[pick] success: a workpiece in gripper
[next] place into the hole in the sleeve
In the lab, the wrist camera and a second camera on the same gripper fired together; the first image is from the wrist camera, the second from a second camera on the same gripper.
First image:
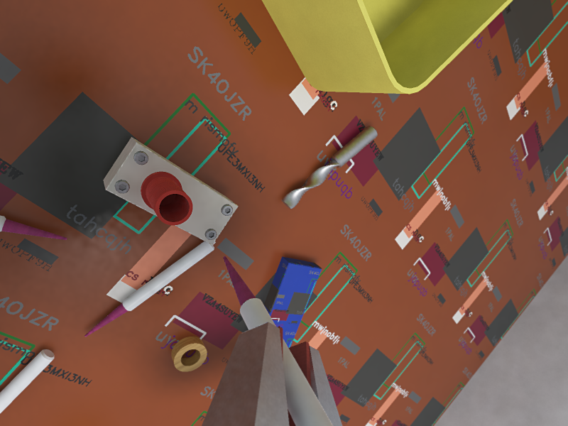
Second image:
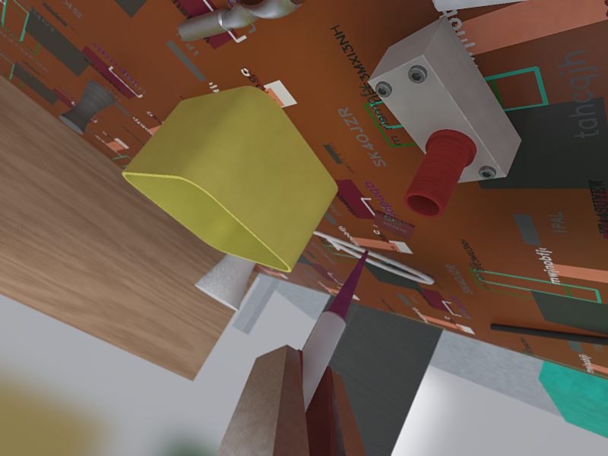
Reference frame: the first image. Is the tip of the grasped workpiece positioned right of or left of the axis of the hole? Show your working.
Tip at (224, 257), hole at (174, 208)
Gap along the axis ≈ 33.5 mm
Pushed straight in, it lands at (201, 229)
Its miss has a component of 24.4 px right
Scale that way ≈ 2.15 px/mm
Offset = 24.4 / 2.15 = 11.3 mm
Answer: right

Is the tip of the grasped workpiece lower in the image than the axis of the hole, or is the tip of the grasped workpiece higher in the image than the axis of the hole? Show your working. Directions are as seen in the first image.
Tip at (224, 257), hole at (174, 208)
Gap along the axis ≈ 33.5 mm
Pushed straight in, it lands at (201, 229)
Its miss has a component of 25.6 px down in the image
Scale that way ≈ 1.99 px/mm
Offset = 25.6 / 1.99 = 12.9 mm
Answer: lower

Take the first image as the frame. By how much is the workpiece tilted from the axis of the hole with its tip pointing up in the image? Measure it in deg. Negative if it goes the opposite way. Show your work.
Tip at (224, 257)
50 mm back along its center line: (277, 356)
If it were straight, that would be at (282, 327)
The difference has a component of 30.3 px down in the image
At about 2.71 px/mm, that's 30.3 / 2.71 = 11.2 mm
Its back end leans asin(11.2 / 50) = 13° that way, so its tip points up in the image
Answer: 13
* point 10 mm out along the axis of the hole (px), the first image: (179, 214)
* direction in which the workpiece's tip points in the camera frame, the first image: [-0.44, -0.53, 0.73]
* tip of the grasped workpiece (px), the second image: (367, 251)
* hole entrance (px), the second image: (423, 205)
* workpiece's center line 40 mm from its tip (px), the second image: (317, 351)
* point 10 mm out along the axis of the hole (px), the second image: (413, 225)
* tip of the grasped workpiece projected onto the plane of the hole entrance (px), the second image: (405, 177)
